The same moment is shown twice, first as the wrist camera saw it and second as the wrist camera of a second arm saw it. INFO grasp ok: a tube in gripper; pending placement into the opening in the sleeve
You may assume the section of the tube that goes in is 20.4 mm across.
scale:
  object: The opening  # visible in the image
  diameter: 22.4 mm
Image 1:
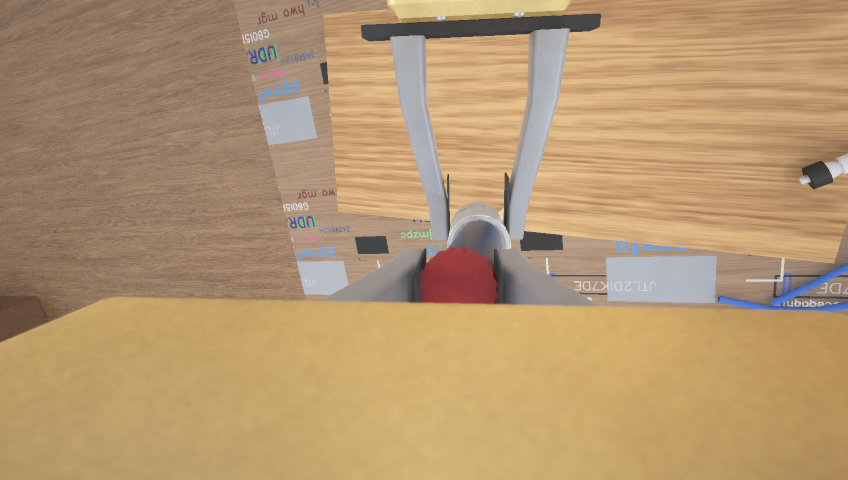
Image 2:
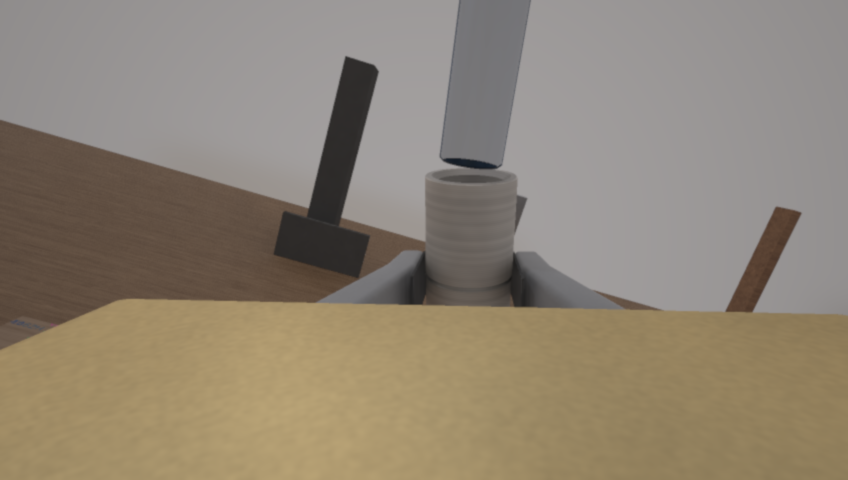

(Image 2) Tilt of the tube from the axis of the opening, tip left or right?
Left
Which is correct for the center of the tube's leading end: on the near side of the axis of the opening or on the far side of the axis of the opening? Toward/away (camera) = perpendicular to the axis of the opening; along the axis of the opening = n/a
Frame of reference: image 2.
Near side
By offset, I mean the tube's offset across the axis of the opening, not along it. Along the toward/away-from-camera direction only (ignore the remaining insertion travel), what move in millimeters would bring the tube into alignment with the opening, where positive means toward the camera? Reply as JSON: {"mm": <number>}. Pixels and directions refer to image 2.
{"mm": -3.5}
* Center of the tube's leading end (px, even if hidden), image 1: (479, 241)
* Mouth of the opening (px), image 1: (478, 246)
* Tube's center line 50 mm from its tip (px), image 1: (466, 269)
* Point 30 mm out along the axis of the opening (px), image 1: (480, 261)
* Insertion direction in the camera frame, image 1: [0.09, -0.20, 0.98]
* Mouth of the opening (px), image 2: (471, 175)
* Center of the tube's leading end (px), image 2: (470, 163)
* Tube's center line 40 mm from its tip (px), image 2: (490, 28)
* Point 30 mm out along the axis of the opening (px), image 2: (473, 79)
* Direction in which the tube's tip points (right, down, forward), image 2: [-0.12, 0.94, 0.33]
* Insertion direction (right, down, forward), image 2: [0.01, 0.95, 0.32]
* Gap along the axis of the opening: 4.4 mm
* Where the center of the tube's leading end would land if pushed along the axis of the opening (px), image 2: (469, 177)
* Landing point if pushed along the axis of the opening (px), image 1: (479, 239)
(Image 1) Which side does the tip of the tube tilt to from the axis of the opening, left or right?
Right
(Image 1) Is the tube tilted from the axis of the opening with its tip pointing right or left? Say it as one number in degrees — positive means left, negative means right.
-7
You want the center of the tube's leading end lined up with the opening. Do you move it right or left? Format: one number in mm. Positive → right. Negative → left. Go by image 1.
-0.2
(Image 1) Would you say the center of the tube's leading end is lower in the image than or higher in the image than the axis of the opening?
Higher
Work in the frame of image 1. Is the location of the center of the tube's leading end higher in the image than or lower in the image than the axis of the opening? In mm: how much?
Higher, 3.5 mm
